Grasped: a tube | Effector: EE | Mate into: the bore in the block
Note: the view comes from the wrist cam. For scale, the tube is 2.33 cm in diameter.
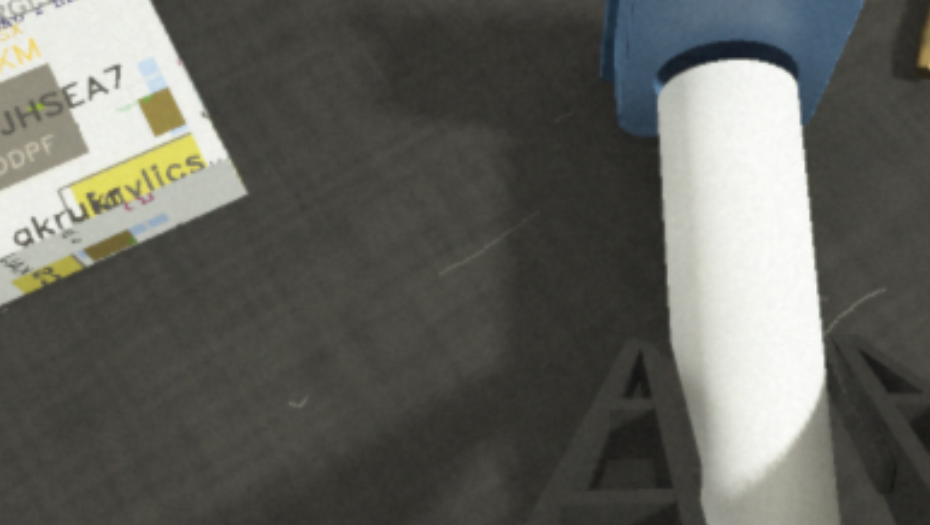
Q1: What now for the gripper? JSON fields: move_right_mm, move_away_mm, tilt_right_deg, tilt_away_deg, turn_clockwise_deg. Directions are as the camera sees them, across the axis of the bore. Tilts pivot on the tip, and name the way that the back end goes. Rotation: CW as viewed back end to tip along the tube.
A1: {"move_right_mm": 0.0, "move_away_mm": -0.2, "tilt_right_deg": 0, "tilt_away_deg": 0, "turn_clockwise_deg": 0}
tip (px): (727, 97)
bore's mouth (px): (726, 80)
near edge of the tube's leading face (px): (724, 61)
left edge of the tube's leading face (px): (658, 104)
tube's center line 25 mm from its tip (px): (737, 235)
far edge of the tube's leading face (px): (729, 130)
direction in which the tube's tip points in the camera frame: [-0.04, -0.95, 0.31]
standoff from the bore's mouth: 3 mm
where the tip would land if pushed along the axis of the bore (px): (725, 81)
